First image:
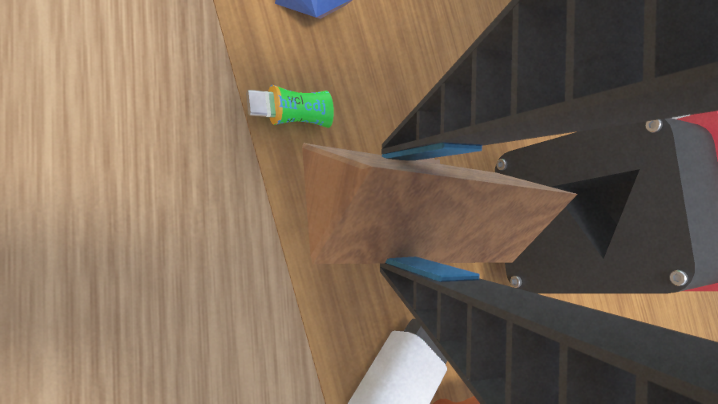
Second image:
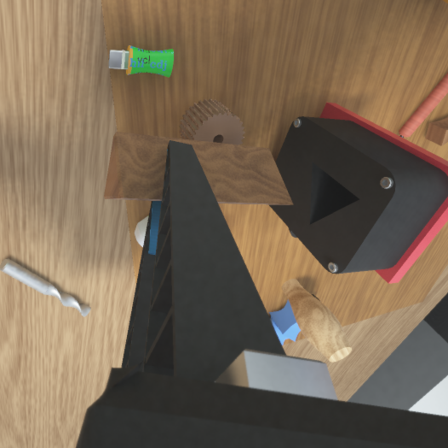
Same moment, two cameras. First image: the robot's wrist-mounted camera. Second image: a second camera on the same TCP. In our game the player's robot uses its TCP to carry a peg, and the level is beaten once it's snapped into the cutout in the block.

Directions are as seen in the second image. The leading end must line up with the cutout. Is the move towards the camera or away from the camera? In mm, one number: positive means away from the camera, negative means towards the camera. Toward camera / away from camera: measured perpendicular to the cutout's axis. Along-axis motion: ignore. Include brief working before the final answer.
The second image: leading end at [270, 185], cutout at [325, 195]
The first image: leading end at [528, 209], cutout at [595, 205]
Let g be the gap along the axis, d the offset away from the second image's camera, and s the offset downward in the second image
s ≈ -5.4 mm
In the second image it looks 27.1 mm out along the axis: 0.7 g + 0.71 d + 0.01 s = 27.1
In the first image it looks 2.0 mm across the axis (down is positive): 0.69 d + 0.73 s = 2.0
Solving: g = 30.1 mm, d = 8.6 mm
=> -8.6
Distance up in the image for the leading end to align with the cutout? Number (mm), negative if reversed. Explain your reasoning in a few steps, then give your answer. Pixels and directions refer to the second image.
Leading end at [270, 185], cutout at [325, 195]
Gap along the axis ≈ 30.0 mm
Pushed straight in, it lands at [313, 185]
Its miss has a component of 9.4 px up in the image
Scale that way ≈ 1.74 px/mm
Offset = 9.4 / 1.74 = 5.4 mm
=> -5.4
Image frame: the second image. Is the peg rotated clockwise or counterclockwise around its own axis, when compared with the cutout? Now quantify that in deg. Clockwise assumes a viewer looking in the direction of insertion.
clockwise, 23°
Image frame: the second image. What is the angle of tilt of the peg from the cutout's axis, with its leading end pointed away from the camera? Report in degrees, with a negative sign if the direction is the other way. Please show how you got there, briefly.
If it were straight, the peg would be seen about 52° from end-on
It's seen about 51° from end-on
Its back end leans 52 - 51 = 1° towards the camera, so its leading end points away from the camera
=> 1
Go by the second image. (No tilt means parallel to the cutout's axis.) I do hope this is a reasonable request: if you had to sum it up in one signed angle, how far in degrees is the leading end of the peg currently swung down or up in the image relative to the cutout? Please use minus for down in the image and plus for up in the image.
-3°
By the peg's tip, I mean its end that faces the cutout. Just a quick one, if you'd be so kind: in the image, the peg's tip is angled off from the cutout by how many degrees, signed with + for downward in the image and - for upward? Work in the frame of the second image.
+3°
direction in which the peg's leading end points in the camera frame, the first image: [0.81, 0.07, 0.58]
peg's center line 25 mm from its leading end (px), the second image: [232, 183]
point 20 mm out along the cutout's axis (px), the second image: [296, 195]
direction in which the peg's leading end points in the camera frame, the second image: [0.94, 0.06, 0.34]
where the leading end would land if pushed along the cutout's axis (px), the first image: [572, 209]
